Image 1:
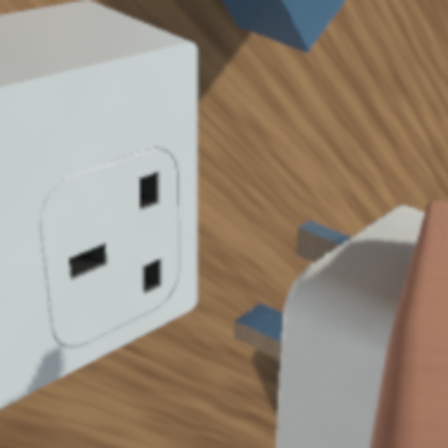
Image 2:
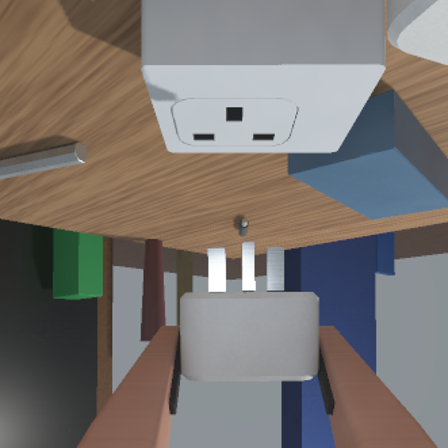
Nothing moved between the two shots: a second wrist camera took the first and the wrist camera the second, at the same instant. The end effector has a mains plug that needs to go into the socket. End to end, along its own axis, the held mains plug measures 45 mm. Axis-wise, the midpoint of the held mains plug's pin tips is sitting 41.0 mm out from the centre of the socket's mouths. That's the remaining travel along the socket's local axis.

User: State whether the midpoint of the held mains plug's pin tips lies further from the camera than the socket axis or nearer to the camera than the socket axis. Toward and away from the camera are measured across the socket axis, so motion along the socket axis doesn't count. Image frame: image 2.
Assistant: further
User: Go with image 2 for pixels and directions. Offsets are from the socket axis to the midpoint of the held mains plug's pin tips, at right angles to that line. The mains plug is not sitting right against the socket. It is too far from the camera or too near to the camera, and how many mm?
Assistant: Too far from the camera, by 4.1 mm.
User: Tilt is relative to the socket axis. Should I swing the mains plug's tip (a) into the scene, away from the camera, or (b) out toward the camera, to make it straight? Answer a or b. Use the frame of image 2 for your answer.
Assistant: a
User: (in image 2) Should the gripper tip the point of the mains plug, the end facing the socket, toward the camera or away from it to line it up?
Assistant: Away from it
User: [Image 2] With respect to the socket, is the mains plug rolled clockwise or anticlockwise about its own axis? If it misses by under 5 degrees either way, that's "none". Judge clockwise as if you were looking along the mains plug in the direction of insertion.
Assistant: none
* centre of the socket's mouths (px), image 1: (116, 249)
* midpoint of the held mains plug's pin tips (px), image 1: (269, 302)
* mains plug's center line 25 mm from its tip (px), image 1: (376, 351)
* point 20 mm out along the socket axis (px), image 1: (180, 286)
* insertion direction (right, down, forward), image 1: [-0.79, -0.43, 0.43]
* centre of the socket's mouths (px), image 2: (234, 125)
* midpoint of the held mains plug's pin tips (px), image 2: (246, 244)
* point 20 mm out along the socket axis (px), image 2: (234, 182)
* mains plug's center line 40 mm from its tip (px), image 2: (247, 357)
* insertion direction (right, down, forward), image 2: [0.00, -1.00, 0.02]
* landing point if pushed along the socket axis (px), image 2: (246, 130)
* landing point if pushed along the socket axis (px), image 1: (130, 224)
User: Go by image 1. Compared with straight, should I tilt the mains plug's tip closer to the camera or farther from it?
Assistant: Farther from the camera.
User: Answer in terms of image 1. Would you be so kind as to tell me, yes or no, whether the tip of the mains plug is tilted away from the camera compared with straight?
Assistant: No
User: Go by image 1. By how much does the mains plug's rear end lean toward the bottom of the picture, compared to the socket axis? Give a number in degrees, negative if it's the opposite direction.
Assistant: -4.2
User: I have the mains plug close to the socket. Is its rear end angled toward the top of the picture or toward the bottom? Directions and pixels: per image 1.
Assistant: Top
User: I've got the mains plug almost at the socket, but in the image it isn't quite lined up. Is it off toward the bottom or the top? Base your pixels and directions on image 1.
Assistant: top
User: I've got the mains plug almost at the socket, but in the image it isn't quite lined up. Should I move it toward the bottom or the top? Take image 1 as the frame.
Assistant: bottom
